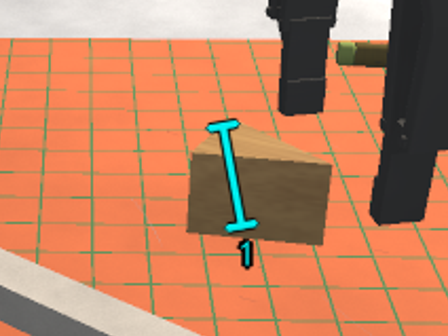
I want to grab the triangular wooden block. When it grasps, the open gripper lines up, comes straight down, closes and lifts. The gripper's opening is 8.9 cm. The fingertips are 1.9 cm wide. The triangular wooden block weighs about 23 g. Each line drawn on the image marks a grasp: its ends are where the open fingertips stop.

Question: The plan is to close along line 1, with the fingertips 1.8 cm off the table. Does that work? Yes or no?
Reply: Yes
